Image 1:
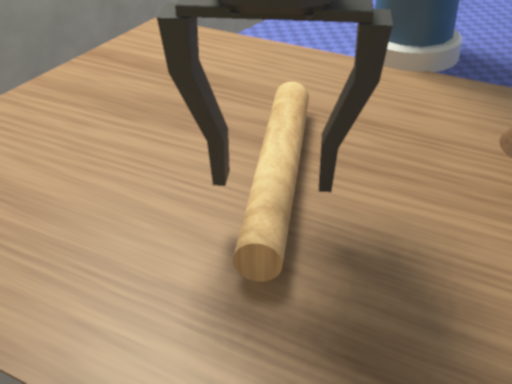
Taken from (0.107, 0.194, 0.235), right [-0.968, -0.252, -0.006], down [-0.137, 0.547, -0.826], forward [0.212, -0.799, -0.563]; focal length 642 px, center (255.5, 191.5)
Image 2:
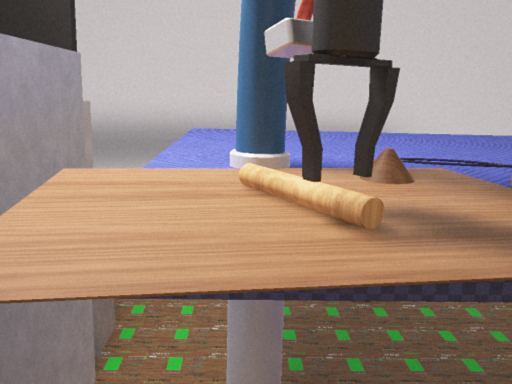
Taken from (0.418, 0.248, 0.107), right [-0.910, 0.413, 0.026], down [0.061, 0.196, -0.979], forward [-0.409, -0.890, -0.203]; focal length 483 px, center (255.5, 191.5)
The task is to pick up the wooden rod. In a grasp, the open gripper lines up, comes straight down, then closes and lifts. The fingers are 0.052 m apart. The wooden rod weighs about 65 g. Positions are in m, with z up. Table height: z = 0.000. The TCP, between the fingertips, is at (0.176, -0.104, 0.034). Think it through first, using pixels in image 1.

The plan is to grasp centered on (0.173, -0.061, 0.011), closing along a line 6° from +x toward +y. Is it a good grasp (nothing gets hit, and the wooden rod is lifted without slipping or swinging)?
Open fingertips: (212, 255) and (309, 264)
Their height above the table: 0.011 m
Way in: clear.
The fingers overlap it by 0.015 m from their tips.
Width at the pads: 0.026 m
Once gripped, the pads press on it head-on.
Weight: about 65 g
Center of mass: (278, 164), 0.096 m horizontally from the middle of where it's gripped
The pads can hold that.
Answer: Yes
